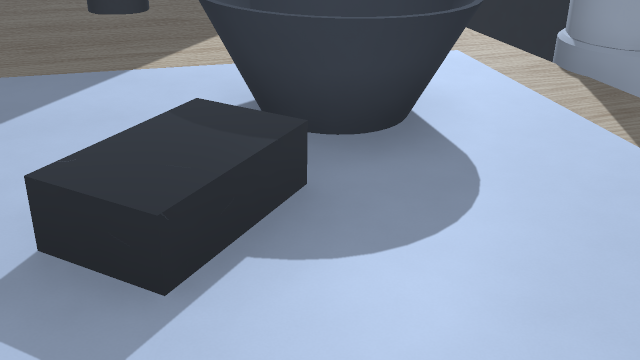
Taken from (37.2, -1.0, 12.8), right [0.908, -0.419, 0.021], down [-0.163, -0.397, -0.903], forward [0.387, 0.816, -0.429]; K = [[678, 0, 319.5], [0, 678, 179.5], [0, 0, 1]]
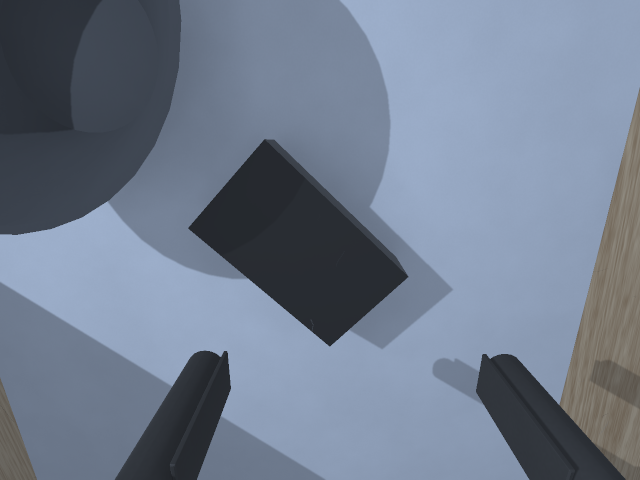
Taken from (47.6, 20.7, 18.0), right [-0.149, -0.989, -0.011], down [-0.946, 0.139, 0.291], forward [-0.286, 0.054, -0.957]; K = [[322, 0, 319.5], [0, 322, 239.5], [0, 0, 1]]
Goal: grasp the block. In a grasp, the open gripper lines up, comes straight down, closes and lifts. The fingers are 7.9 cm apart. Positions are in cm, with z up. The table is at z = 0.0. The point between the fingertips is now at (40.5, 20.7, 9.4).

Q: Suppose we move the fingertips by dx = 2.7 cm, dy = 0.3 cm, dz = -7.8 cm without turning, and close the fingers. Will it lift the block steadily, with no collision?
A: No
